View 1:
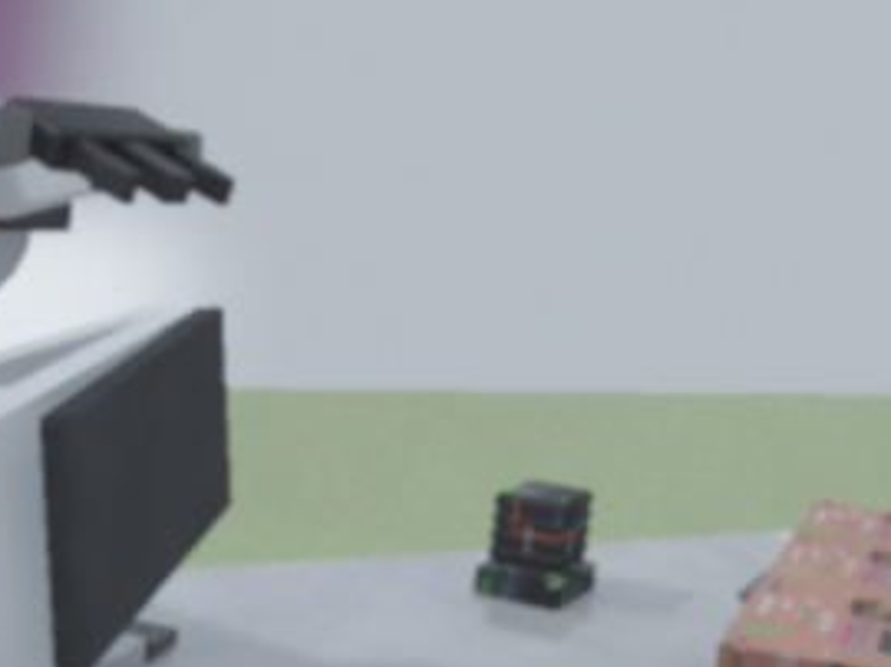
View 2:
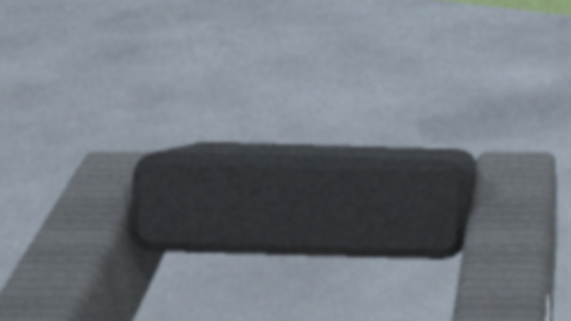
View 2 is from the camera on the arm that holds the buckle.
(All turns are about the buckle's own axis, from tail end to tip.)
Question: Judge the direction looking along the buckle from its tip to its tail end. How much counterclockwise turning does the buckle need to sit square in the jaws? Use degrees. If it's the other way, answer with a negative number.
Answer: -2
